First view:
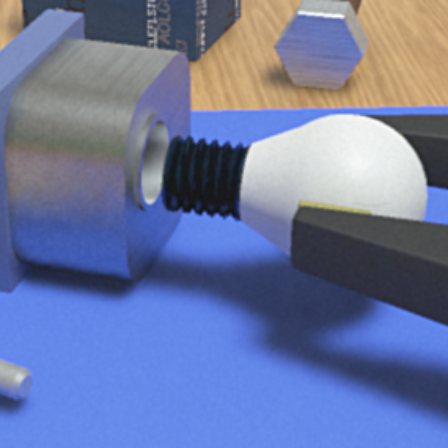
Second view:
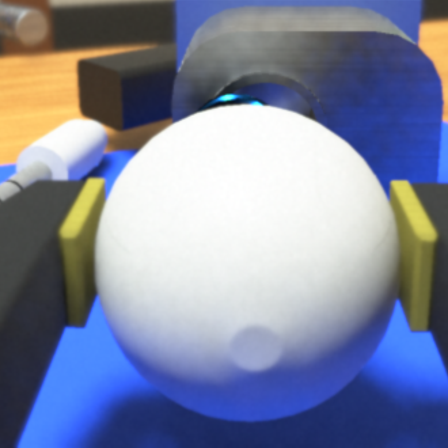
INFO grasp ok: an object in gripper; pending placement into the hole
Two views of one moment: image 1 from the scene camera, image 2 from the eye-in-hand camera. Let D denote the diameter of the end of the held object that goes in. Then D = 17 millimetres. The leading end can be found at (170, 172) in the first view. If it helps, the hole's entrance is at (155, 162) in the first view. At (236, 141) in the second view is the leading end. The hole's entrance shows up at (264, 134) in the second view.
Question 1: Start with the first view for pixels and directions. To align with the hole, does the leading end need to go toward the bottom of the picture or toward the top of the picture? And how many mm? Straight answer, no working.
up, 1.7 mm
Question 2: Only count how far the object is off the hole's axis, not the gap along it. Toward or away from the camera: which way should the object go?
Away from the camera
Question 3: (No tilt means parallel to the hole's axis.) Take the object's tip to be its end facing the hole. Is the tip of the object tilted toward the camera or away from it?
toward
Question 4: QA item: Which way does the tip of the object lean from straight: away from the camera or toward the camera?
The tip leans 3° toward the camera.
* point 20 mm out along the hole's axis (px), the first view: (244, 175)
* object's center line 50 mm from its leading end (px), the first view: (404, 204)
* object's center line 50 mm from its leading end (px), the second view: (253, 320)
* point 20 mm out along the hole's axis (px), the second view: (267, 179)
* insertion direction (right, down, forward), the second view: [0.03, -0.26, 0.97]
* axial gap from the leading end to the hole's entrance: 5.1 mm
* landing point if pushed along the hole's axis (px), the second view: (236, 131)
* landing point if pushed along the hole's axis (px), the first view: (148, 169)
